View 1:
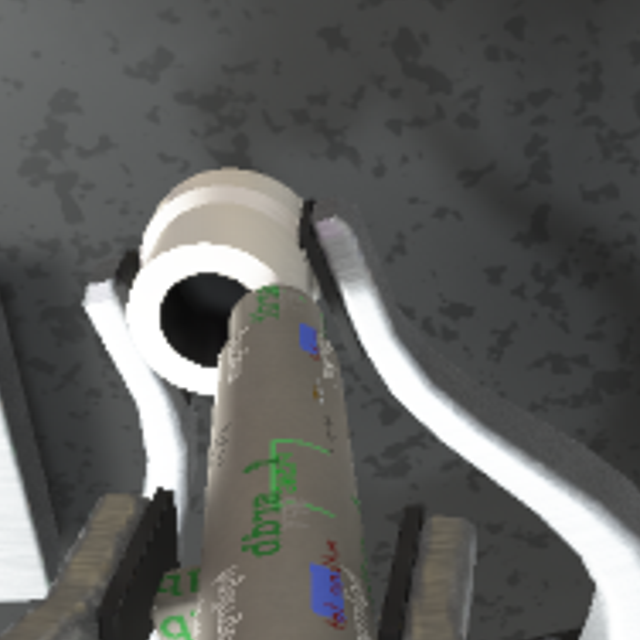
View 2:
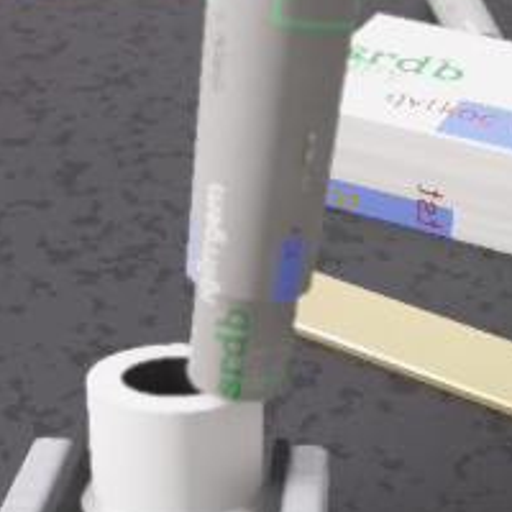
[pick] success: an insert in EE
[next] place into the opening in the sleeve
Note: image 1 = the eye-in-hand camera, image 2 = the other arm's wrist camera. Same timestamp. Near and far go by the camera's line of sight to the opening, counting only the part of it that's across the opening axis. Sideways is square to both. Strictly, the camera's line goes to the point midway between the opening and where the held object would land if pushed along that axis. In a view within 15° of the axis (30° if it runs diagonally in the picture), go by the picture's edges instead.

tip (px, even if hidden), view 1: (277, 325)
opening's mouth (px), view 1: (212, 321)
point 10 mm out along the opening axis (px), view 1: (199, 357)
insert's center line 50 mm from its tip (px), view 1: (284, 552)
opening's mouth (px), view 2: (175, 376)
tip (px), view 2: (237, 380)
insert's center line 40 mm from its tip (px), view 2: (280, 24)
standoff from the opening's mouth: 0.8 mm
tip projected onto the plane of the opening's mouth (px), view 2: (237, 386)
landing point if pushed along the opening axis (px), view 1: (278, 322)
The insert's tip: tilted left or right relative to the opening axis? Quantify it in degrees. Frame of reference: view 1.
left, 7 deg
